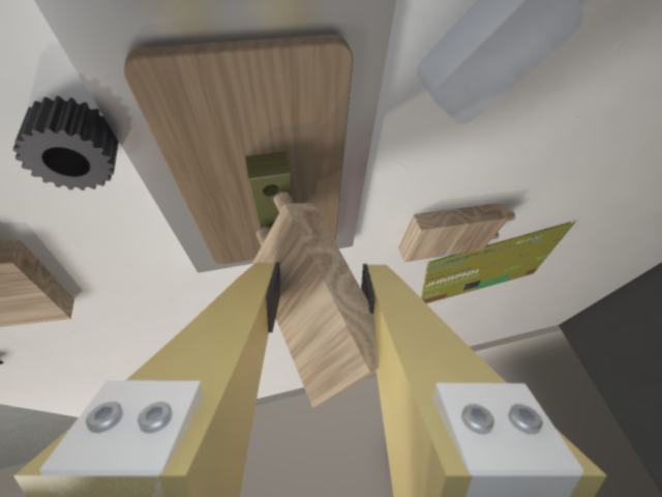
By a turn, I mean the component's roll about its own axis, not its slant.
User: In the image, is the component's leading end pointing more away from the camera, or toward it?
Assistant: Away
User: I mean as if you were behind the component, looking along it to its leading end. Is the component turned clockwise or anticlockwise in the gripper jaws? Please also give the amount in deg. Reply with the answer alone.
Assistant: 29° clockwise
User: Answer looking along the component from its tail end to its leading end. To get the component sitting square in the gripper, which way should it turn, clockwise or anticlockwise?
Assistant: Anticlockwise
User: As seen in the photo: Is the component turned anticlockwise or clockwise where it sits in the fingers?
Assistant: Clockwise
